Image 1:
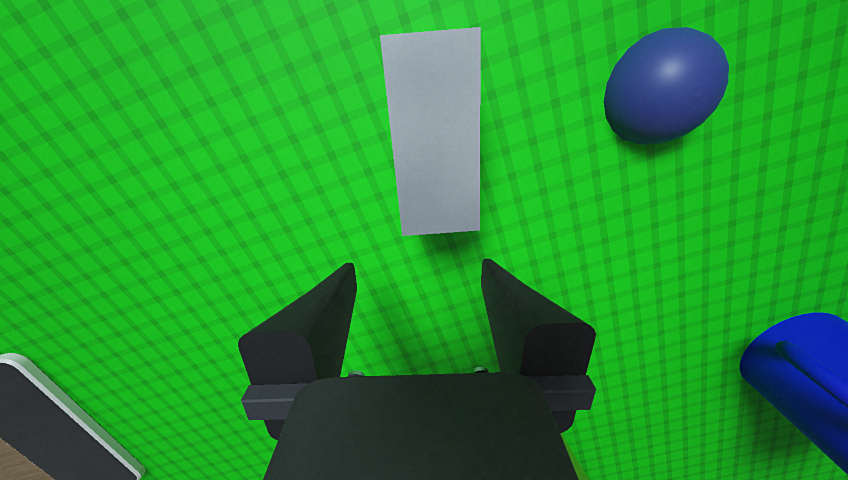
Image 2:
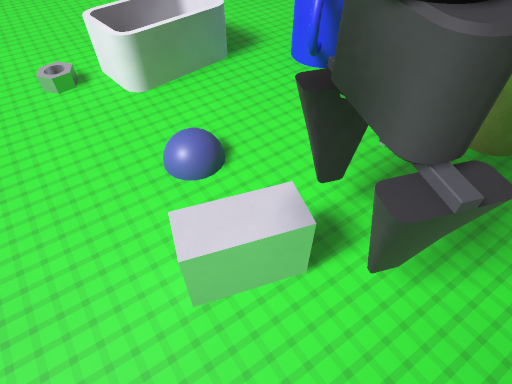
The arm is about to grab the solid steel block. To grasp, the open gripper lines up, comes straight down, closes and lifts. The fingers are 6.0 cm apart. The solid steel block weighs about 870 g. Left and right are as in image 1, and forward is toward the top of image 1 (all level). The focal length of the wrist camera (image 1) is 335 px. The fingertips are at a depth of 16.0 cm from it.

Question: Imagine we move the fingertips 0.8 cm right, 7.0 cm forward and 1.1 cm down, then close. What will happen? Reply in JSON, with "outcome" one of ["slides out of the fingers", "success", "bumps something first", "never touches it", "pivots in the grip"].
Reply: {"outcome": "success"}

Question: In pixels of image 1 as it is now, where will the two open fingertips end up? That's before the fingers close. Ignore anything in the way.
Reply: [365, 119] and [509, 115]

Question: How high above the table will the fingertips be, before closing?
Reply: 2.6 cm
